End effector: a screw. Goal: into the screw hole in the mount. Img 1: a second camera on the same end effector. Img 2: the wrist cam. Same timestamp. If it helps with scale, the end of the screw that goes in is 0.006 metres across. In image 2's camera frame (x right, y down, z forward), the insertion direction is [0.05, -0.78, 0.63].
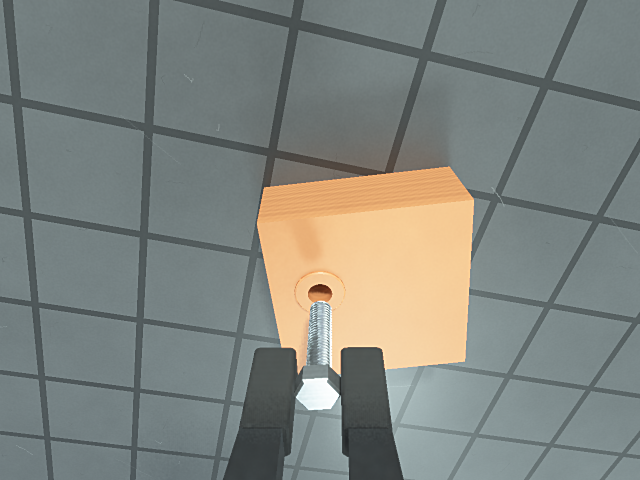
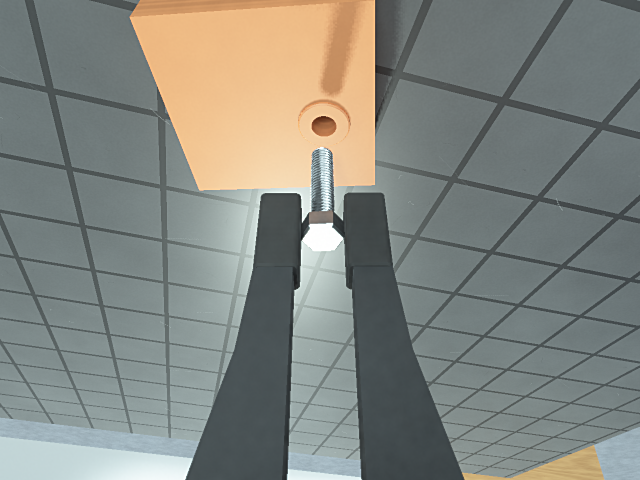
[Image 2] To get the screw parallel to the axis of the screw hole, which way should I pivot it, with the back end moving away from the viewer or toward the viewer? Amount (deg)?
Away, 1°
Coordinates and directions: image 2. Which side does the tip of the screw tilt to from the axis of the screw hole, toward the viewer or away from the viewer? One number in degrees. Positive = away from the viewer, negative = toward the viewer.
1
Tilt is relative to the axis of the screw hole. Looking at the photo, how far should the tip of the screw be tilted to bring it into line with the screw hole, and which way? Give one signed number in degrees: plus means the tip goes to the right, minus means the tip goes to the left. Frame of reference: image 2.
3°
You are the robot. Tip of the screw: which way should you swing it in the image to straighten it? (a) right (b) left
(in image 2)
a
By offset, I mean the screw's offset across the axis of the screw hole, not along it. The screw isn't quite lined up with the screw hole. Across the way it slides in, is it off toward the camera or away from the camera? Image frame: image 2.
away
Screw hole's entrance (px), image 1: (320, 294)
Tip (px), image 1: (320, 308)
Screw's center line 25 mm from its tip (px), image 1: (318, 379)
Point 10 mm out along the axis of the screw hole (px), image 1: (320, 316)
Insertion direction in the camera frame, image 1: [-0.02, -0.49, 0.87]
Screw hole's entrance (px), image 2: (323, 126)
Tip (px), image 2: (322, 155)
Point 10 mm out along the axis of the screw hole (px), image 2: (322, 150)
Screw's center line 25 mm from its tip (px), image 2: (322, 224)
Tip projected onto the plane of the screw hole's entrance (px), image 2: (323, 132)
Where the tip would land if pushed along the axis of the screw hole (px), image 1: (320, 288)
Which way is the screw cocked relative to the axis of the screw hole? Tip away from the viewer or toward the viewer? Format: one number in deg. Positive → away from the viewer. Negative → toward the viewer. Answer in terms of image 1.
-1
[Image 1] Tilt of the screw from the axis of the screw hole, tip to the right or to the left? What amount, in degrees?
Right, 3°
